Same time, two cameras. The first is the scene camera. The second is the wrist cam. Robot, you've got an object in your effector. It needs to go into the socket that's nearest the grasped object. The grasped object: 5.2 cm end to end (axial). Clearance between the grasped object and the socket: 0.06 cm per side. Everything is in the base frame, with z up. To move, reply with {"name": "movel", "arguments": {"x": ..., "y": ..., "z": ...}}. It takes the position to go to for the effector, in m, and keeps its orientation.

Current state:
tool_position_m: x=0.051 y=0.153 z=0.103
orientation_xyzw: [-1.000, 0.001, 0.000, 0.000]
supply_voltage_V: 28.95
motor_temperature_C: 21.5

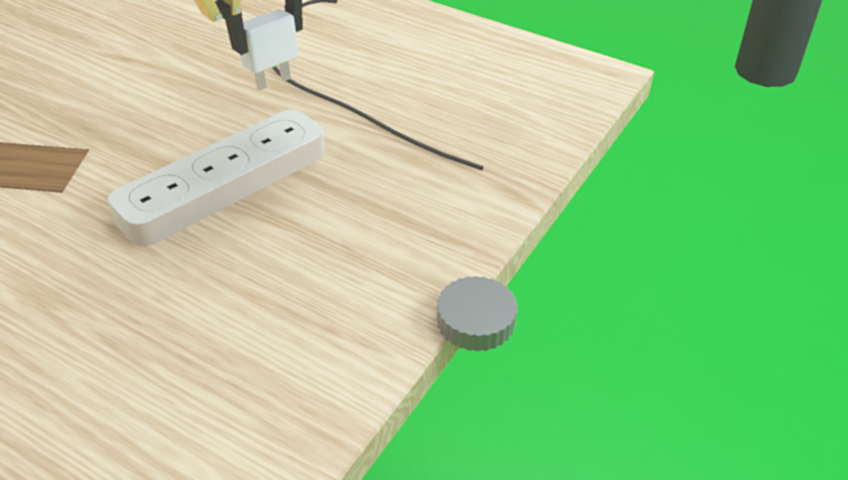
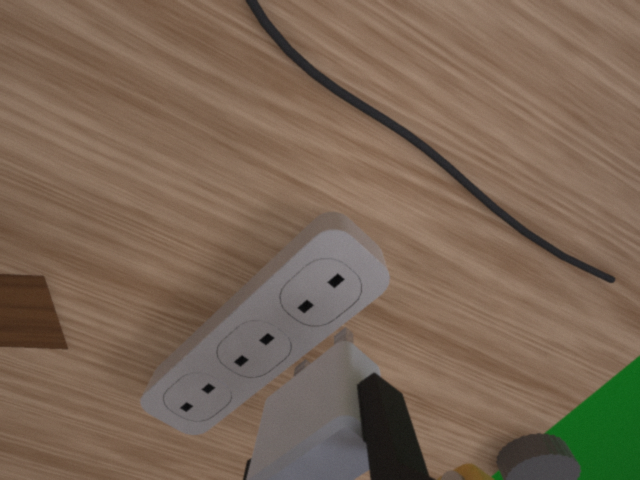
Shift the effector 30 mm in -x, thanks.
{"name": "movel", "arguments": {"x": 0.021, "y": 0.153, "z": 0.103}}
